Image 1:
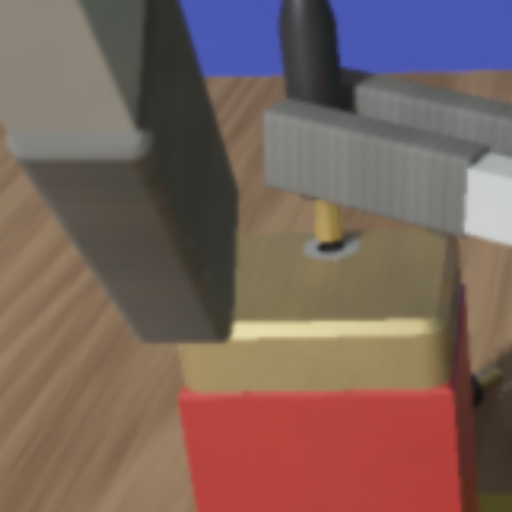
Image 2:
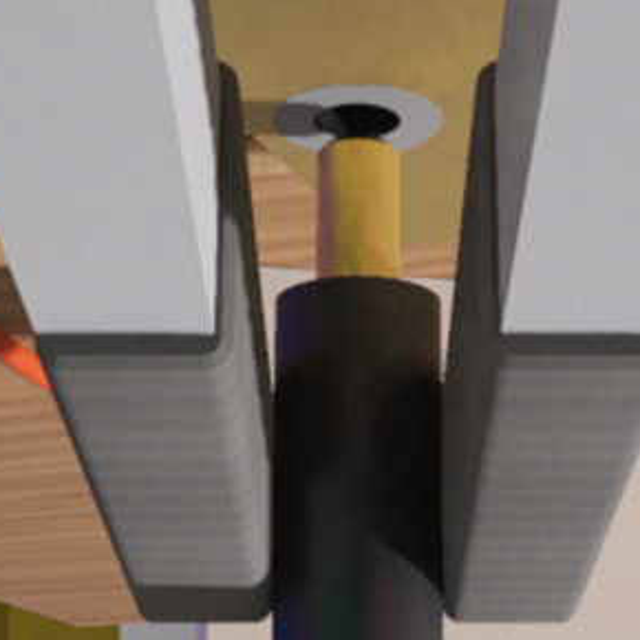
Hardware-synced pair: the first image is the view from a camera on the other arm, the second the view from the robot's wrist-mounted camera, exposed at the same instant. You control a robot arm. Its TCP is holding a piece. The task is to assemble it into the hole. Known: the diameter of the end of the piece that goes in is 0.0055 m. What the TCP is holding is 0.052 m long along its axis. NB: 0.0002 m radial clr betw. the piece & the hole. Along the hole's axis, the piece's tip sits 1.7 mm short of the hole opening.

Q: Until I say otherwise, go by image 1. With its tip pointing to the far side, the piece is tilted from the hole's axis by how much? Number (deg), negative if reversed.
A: 0.0
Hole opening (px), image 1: [331, 246]
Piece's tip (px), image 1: [329, 239]
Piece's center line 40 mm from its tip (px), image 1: [309, 45]
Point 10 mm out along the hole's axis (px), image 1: [326, 201]
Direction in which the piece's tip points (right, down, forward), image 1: [0.07, 0.89, 0.46]
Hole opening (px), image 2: [357, 120]
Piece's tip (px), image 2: [358, 144]
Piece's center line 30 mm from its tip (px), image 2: [357, 590]
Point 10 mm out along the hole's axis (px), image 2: [357, 264]
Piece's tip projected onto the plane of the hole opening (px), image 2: [358, 121]
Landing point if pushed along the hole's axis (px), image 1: [330, 247]
